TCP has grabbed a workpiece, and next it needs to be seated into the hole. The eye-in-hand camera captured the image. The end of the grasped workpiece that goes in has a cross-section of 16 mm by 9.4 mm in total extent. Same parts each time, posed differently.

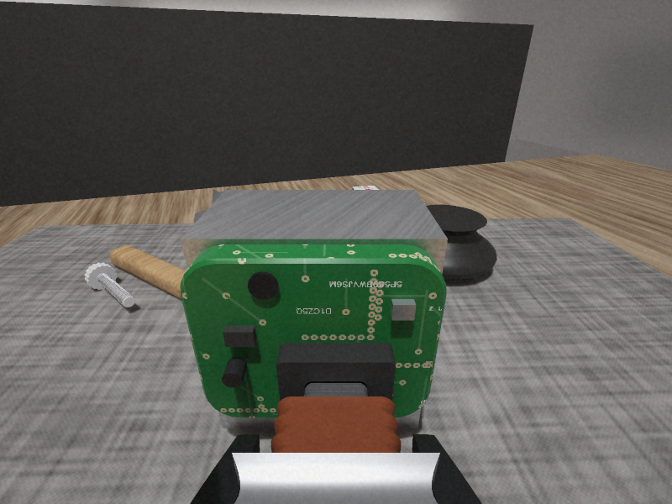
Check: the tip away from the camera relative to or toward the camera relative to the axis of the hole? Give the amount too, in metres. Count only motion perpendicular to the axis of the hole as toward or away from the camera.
0.000 m

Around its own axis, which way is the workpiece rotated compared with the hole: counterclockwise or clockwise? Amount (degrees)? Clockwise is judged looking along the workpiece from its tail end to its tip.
0.0°

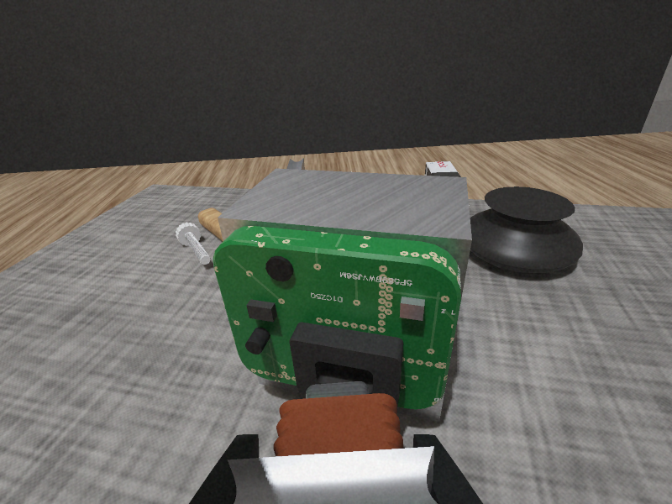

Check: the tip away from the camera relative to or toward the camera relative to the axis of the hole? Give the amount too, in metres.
0.000 m

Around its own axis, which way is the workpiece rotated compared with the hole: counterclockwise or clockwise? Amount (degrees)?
3.8° counterclockwise

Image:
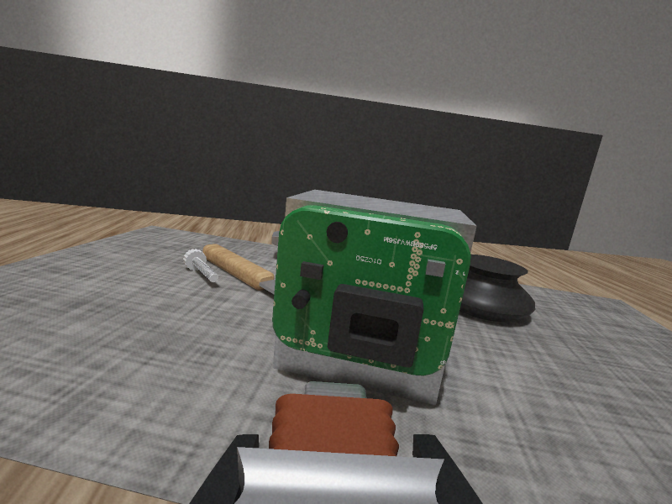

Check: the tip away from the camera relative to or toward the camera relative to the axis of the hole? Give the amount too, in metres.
0.006 m away

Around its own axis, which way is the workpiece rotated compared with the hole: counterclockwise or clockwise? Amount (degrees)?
0.3° counterclockwise

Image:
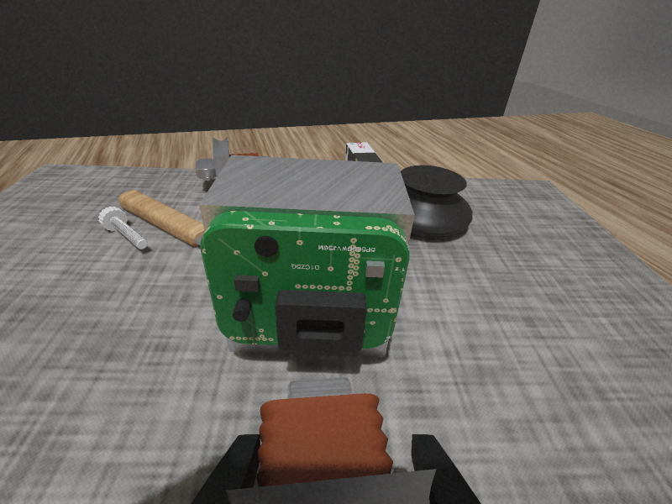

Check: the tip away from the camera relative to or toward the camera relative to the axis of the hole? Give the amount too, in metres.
0.011 m toward

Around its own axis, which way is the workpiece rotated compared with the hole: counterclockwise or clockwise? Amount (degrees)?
1.2° clockwise

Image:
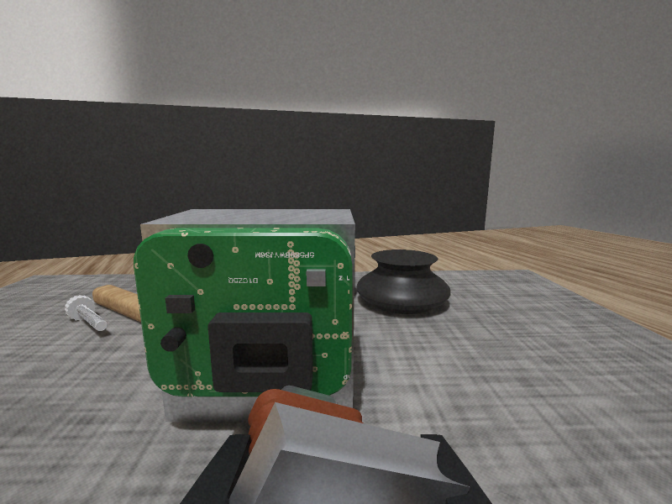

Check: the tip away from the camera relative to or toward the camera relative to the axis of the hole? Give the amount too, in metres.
0.002 m away

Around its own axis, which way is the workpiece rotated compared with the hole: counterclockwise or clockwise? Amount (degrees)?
25.5° clockwise

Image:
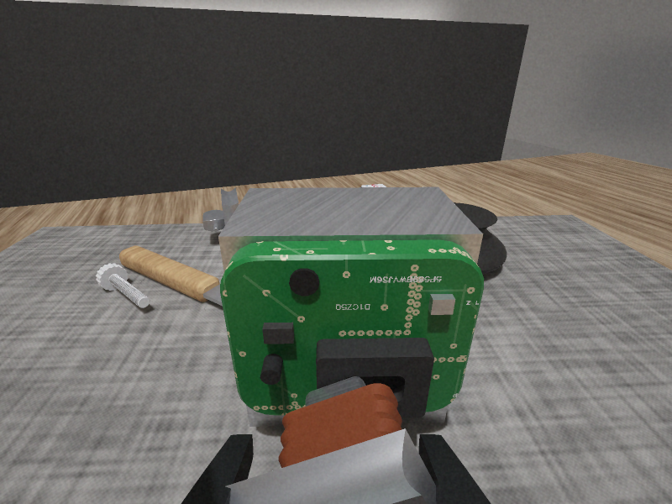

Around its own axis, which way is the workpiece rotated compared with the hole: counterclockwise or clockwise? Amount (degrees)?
23.6° counterclockwise

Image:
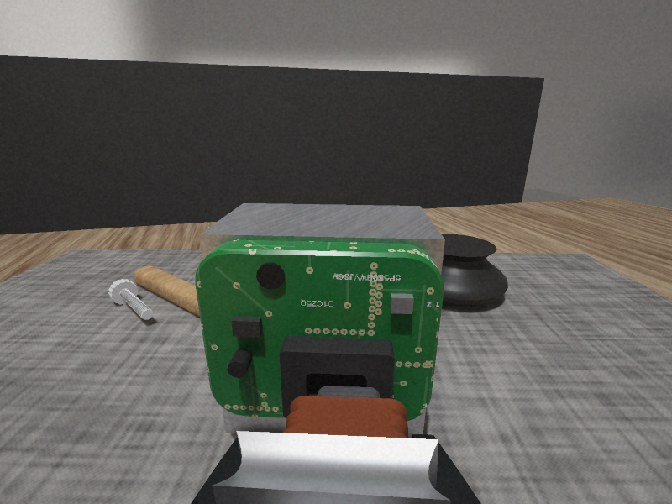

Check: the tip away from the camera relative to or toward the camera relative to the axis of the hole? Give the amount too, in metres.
0.002 m away

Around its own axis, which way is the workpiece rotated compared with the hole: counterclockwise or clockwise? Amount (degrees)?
3.5° counterclockwise

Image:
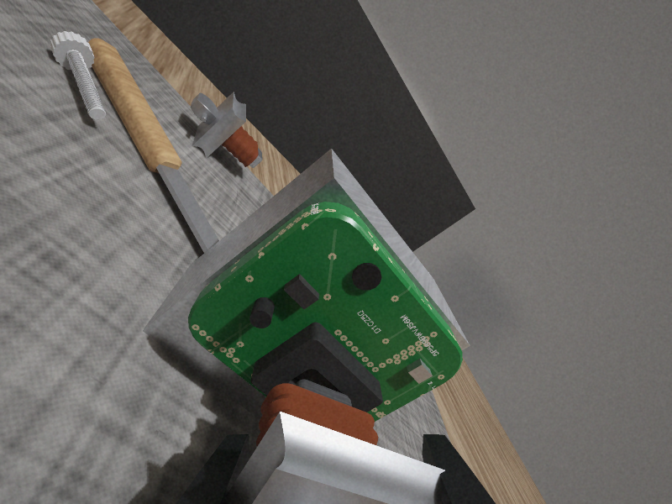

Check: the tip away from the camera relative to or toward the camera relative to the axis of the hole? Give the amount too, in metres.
0.000 m

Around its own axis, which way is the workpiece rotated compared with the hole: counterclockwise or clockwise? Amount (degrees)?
21.5° counterclockwise
